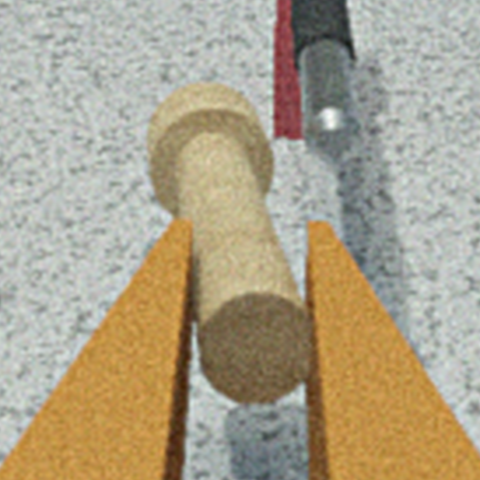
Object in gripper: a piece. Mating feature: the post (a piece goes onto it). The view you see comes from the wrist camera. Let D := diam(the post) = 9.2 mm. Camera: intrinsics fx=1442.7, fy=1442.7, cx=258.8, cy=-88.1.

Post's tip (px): [334, 142]
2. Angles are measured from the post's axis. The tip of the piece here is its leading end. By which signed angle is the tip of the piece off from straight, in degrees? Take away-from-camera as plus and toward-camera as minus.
+8°
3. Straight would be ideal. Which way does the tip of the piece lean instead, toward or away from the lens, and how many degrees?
Away from the lens, 8°
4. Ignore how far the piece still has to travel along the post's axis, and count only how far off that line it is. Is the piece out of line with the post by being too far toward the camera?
Yes
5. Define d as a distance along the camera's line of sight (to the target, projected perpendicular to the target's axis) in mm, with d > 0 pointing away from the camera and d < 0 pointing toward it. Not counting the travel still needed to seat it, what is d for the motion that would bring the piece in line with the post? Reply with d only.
1.7
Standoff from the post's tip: 1.7 mm
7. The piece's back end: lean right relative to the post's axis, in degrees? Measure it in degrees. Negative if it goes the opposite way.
7
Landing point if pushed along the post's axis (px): [205, 133]
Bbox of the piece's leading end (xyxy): [146, 81, 262, 195]
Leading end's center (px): [204, 138]
